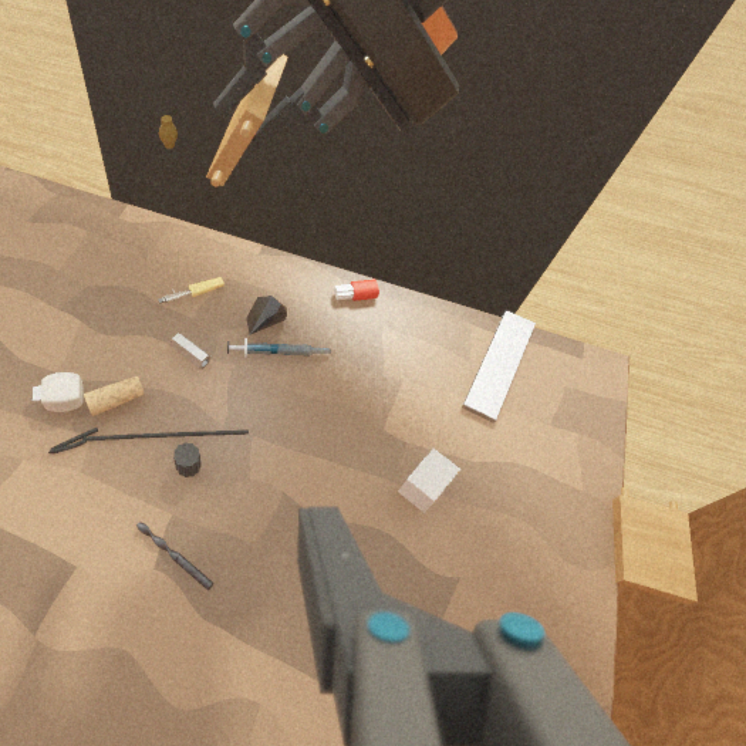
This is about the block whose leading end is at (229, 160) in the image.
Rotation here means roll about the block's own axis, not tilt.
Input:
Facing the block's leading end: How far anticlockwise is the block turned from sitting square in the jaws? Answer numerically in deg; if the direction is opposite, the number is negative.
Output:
19.2
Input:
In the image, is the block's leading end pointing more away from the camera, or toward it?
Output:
Toward
